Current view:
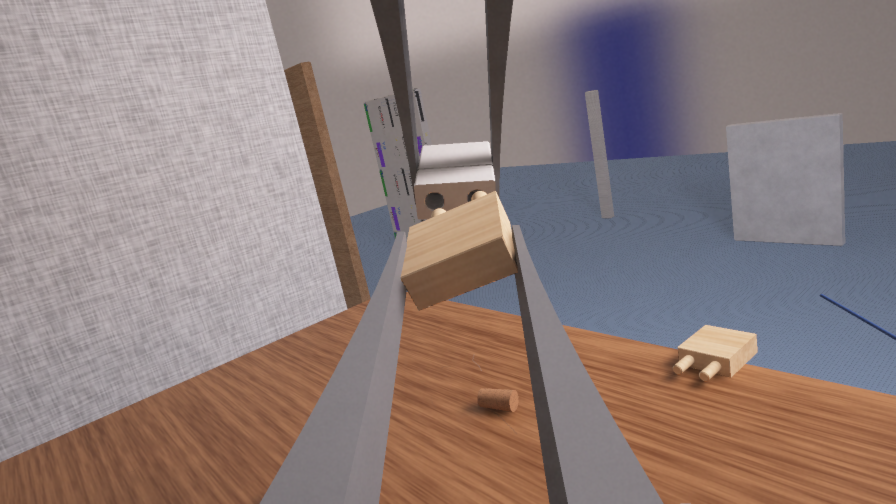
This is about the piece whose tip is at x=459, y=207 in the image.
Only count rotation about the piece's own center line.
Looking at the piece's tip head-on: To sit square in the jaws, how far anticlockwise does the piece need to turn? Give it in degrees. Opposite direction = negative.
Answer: 21
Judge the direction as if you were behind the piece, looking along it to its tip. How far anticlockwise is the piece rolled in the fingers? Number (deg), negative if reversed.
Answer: 21
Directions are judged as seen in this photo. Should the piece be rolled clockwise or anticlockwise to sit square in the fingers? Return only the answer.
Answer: Clockwise
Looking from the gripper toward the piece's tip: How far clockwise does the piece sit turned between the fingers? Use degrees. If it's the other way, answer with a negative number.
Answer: -21
